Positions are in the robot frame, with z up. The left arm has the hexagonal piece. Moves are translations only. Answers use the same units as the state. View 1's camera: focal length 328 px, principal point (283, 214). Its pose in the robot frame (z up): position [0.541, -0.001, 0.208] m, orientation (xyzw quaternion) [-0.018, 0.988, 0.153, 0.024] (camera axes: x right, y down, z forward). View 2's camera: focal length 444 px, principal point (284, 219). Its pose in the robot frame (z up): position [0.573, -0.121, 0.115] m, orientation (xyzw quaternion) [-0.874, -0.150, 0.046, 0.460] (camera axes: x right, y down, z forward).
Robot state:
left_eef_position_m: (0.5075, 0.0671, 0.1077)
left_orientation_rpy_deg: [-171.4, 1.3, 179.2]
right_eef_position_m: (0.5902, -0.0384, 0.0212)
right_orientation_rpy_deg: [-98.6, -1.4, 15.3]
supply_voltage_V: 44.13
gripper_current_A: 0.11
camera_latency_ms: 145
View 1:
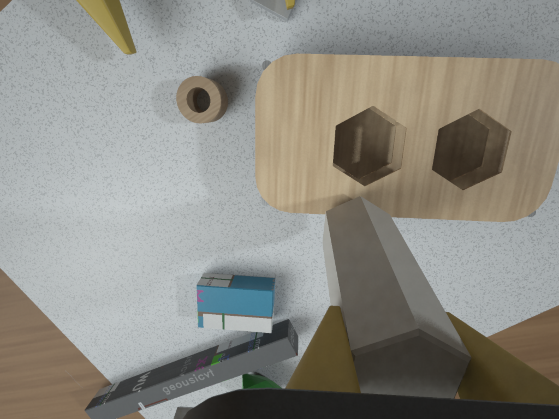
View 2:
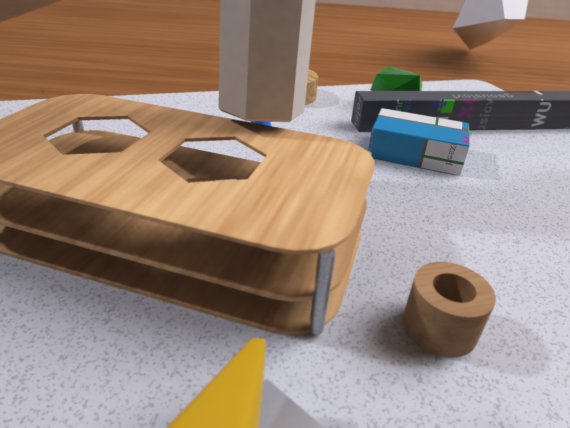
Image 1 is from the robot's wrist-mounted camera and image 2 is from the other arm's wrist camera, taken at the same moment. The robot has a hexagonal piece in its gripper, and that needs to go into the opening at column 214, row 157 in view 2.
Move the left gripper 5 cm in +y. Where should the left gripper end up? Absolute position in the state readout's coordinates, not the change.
(0.5075, 0.1171, 0.1077)

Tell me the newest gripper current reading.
0.11 A

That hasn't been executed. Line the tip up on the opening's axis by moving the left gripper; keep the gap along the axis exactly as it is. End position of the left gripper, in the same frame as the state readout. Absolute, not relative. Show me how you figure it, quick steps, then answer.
Now at (0.5075, 0.0671, 0.1077)
Move by (-0.0035, -0.0432, 0.0000)
x: 0.5075 - 0.0035 = 0.5040
y: 0.0671 - 0.0432 = 0.0239
z: 0.1077 + 0.0000 = 0.1077
=> (0.5040, 0.0239, 0.1077)
